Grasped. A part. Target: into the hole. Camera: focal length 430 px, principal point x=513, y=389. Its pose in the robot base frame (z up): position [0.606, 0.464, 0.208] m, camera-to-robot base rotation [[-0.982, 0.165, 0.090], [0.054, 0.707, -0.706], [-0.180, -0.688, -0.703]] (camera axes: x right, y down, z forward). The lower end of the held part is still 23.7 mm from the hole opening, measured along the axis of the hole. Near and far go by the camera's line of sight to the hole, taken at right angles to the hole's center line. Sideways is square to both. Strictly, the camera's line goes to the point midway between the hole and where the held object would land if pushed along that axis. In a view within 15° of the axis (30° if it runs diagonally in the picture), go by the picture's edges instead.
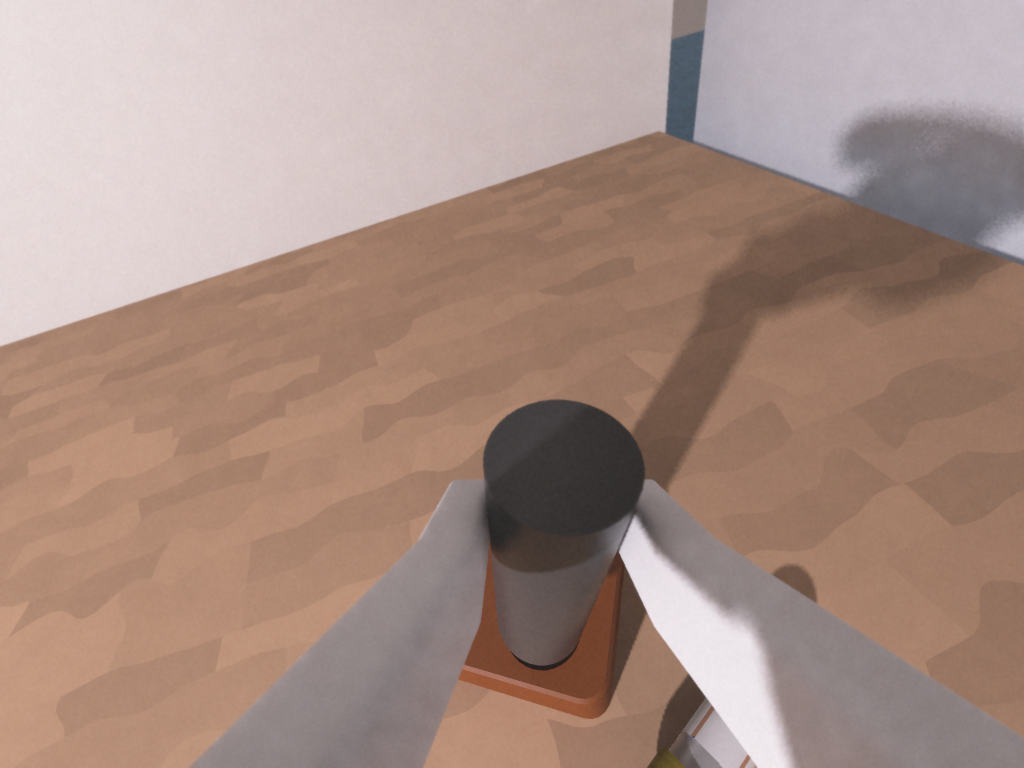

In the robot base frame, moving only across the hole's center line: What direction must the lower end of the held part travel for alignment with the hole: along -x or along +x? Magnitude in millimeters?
2.1 mm +x

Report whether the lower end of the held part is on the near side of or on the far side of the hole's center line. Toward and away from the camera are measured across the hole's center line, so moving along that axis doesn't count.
near side

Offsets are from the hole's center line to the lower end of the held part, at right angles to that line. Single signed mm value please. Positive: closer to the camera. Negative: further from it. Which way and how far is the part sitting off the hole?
4.0

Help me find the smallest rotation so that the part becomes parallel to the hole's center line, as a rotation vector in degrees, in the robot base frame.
[2, 10, 0]

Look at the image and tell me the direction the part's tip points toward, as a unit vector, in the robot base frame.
[0.18, -0.03, -0.98]

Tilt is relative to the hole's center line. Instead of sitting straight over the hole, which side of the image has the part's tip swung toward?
Left

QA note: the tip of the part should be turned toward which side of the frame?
Right

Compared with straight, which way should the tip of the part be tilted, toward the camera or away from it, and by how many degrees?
Toward the camera, 5°

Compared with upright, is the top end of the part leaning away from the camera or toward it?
toward

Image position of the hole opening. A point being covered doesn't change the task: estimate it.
x=542, y=624

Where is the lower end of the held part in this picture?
x=540, y=615

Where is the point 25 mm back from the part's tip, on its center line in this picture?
x=543, y=591

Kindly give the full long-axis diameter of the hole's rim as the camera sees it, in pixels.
86

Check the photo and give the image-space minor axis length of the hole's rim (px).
77

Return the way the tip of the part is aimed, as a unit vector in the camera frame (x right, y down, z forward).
[0.00, 0.69, 0.73]

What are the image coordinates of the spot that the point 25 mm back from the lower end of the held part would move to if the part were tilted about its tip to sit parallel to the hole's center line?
x=529, y=590

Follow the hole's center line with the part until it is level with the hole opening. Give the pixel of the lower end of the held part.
x=548, y=633
